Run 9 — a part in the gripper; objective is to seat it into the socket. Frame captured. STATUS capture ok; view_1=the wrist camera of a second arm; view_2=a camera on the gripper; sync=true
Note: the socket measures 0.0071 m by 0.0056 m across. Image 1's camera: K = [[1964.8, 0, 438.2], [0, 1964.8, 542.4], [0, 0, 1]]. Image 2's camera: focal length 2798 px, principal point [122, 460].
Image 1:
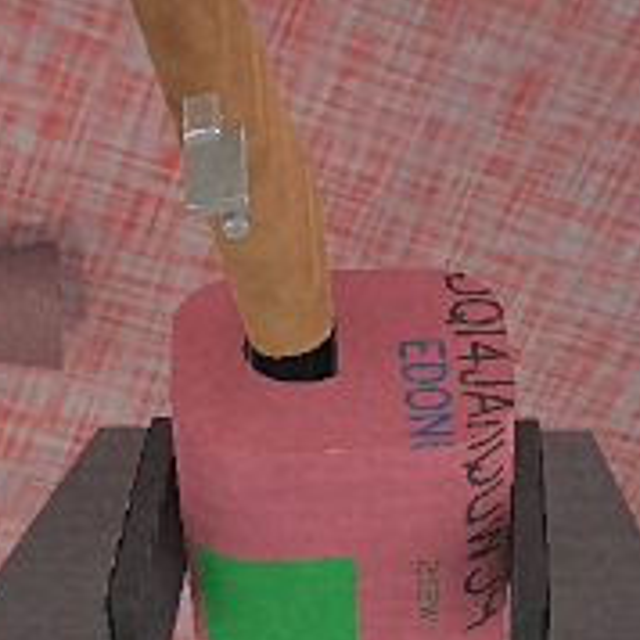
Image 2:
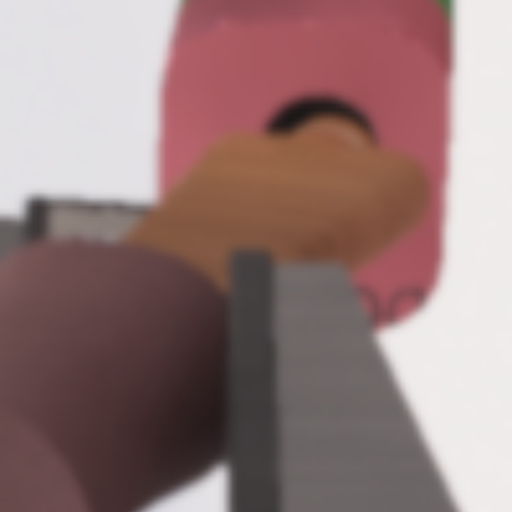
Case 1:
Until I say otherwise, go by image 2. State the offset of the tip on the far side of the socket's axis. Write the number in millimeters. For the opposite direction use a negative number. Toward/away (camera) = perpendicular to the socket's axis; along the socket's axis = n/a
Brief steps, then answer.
Image 2: tip at [338, 163], socket at [319, 147]
Image 1: tip at [305, 316], socket at [301, 347]
Let g be the gap along the axis, d the offset away from image 2's camera, and s the offset to the right in image 2
s ≈ 1.3 mm
In image 2 it looks 0.9 mm out along the axis: 0.44 g + 0.9 d - 0.01 s = 0.9
In image 1 it looks 2.0 mm out along the axis: 0.79 g - 0.03 d + 0.61 s = 2.0
Solving: g = 1.5 mm, d = 0.3 mm
Answer: +0.3

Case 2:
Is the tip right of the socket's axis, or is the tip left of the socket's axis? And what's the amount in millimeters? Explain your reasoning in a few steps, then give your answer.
Tip at [338, 163], socket at [319, 147]
Gap along the axis ≈ 1.5 mm
Pushed straight in, it lands at [339, 153]
Its miss has a component of 20.2 px right
Scale that way ≈ 15.47 px/mm
Offset = 20.2 / 15.47 = 1.3 mm
Answer: Right, 1.3 mm

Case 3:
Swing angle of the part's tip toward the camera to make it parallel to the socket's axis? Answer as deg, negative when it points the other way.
+11

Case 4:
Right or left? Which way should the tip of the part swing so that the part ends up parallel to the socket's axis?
Left

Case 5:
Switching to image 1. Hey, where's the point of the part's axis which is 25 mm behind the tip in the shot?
[201, 39]

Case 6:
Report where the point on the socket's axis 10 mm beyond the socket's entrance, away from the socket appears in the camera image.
[294, 220]

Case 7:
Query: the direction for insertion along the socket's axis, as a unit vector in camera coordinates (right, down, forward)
[-0.01, 0.72, 0.69]

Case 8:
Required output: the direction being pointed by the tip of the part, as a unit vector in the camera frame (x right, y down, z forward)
[0.17, 0.52, 0.84]

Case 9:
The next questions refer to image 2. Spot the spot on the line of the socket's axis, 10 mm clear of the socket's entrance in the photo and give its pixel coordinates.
[311, 218]

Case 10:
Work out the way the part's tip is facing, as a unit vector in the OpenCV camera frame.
[0.33, -0.33, 0.89]

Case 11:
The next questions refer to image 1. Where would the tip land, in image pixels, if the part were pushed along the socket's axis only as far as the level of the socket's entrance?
[305, 334]
